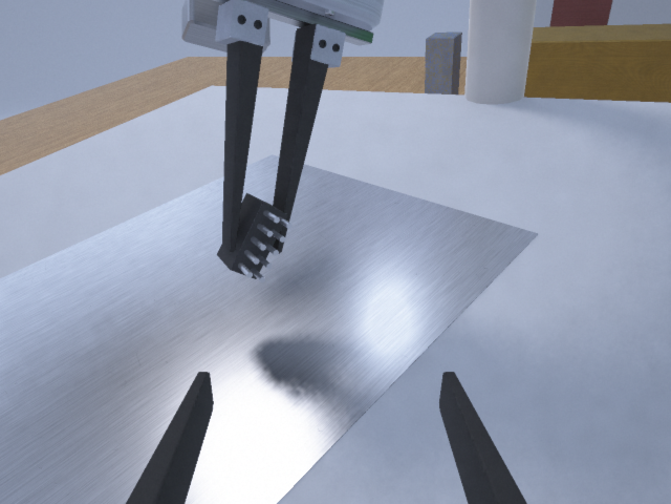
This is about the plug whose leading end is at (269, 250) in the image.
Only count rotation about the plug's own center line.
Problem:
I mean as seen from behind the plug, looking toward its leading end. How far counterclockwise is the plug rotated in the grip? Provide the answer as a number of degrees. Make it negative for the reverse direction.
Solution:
19
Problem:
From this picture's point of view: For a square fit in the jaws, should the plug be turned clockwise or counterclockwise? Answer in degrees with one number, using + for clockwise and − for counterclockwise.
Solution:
-19
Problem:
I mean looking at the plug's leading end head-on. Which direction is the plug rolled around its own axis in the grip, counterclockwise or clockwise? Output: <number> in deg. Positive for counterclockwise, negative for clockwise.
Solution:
-19
